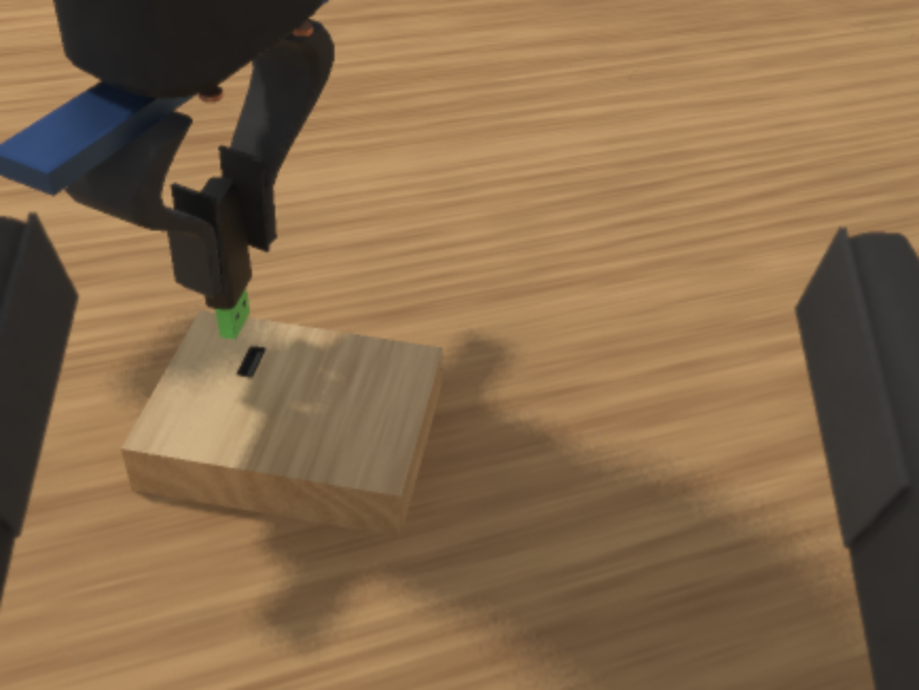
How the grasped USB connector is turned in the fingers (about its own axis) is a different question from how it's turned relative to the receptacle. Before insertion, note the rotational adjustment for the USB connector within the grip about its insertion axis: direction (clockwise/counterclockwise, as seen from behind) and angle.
Clockwise, 15°
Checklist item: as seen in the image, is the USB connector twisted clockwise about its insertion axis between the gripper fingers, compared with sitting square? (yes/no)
No
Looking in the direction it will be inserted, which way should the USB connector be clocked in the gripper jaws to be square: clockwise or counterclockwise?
Clockwise
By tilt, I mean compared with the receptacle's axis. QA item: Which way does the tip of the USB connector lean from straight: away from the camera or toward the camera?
The tip leans 2° toward the camera.
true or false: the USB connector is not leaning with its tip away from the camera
true
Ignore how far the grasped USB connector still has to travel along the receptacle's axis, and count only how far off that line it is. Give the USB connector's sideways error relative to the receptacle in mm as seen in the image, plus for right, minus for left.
-3.0 mm
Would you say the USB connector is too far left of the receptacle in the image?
Yes
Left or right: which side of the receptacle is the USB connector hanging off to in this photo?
left
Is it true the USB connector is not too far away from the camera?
No
